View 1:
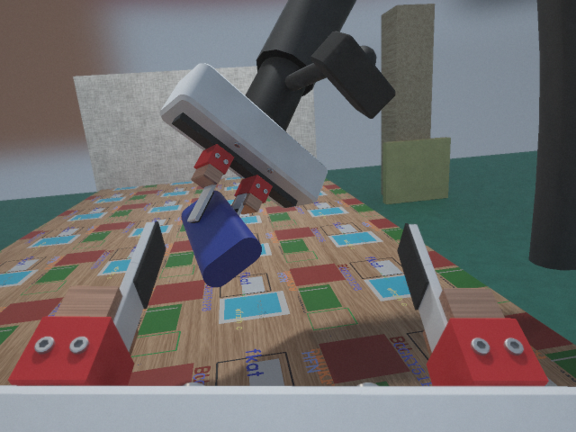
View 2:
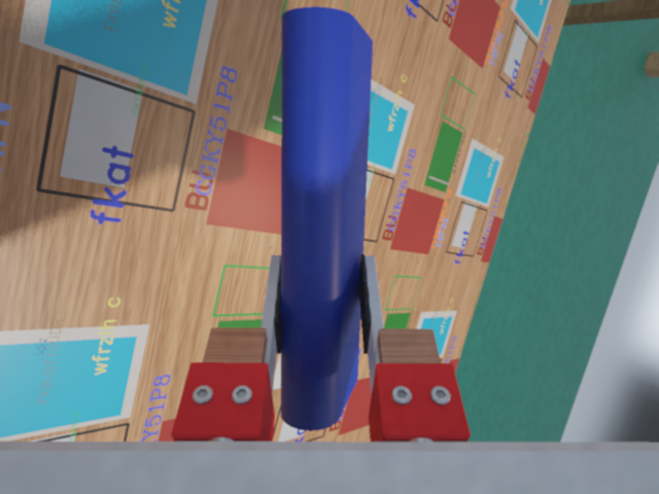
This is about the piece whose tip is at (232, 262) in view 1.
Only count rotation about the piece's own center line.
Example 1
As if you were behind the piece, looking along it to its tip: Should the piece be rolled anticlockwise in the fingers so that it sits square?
No
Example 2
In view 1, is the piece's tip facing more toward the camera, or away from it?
Toward
